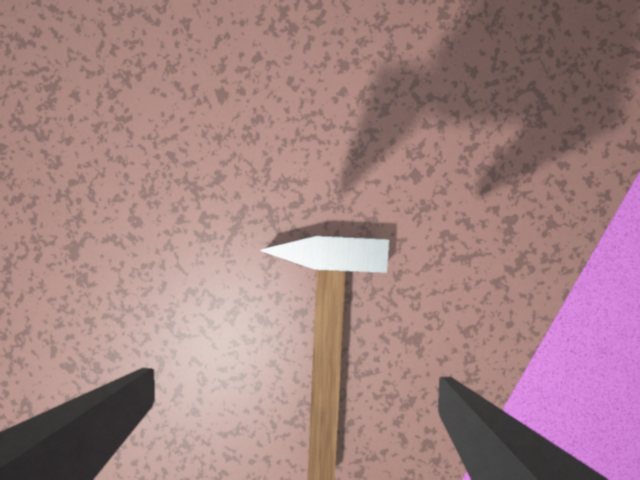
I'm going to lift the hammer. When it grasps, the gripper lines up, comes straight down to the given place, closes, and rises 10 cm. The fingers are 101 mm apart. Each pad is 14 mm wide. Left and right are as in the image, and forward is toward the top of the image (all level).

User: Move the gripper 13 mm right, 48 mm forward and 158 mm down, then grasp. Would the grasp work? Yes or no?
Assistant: No

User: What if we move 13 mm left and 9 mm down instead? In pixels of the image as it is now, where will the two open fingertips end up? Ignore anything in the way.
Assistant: [135, 371] and [395, 379]

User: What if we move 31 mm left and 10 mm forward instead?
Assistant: [67, 356] and [349, 364]

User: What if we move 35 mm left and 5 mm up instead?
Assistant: [48, 390] and [340, 399]

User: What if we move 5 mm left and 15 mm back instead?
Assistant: [141, 424] and [422, 434]

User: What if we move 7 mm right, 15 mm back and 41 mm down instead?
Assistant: [216, 369] and [420, 375]

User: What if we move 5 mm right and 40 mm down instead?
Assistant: [212, 340] and [417, 345]

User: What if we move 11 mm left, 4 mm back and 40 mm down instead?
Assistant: [179, 347] and [383, 352]

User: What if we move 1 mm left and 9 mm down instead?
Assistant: [164, 371] and [425, 379]
